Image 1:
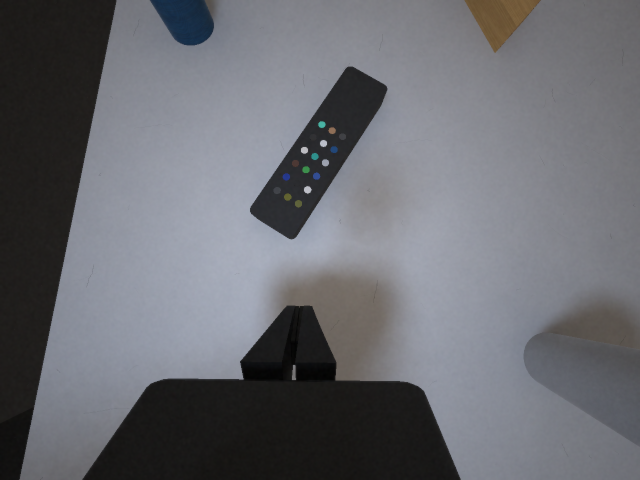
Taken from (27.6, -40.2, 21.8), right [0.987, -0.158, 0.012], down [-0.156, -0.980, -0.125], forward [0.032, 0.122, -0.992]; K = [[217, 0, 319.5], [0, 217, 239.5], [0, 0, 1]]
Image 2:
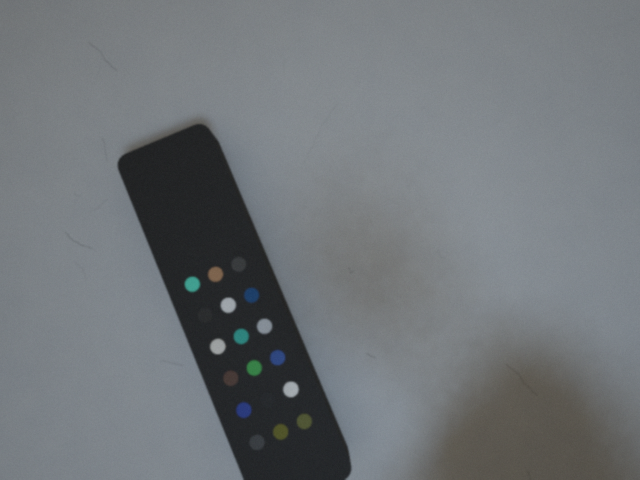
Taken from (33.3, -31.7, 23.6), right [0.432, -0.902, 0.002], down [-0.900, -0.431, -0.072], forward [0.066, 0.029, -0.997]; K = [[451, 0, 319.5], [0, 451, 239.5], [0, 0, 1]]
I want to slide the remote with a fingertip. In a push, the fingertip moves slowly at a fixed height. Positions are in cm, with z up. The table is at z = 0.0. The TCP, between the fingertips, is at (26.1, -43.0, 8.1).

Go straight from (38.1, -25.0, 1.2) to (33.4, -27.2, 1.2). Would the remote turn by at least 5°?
Yes.
